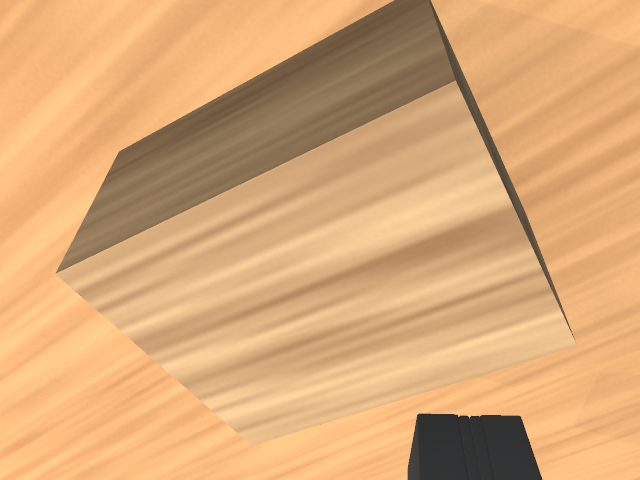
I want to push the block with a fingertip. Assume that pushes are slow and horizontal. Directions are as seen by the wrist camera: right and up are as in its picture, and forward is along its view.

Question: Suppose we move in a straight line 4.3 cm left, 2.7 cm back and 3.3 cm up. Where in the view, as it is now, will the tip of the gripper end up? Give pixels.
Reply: [253, 308]

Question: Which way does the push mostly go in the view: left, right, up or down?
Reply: left

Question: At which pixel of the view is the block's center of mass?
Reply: [328, 240]

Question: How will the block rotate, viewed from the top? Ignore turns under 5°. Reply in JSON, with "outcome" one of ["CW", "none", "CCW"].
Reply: {"outcome": "CW"}
